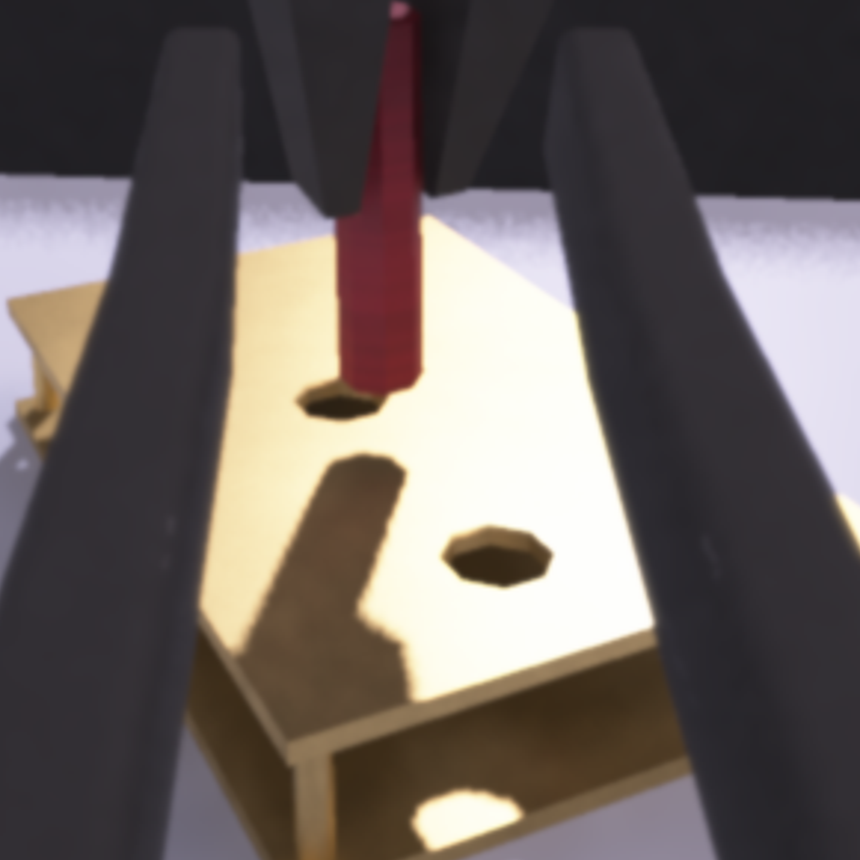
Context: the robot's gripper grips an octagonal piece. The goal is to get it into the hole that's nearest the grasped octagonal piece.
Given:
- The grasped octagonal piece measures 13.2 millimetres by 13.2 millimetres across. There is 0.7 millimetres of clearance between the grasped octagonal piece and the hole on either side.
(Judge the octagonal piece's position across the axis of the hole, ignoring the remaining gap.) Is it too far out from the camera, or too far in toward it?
Too far in toward the camera, 11.6 mm.

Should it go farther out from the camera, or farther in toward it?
Farther out from the camera, 11.6 mm.

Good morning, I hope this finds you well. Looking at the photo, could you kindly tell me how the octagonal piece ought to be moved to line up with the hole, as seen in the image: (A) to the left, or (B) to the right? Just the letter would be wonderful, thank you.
A
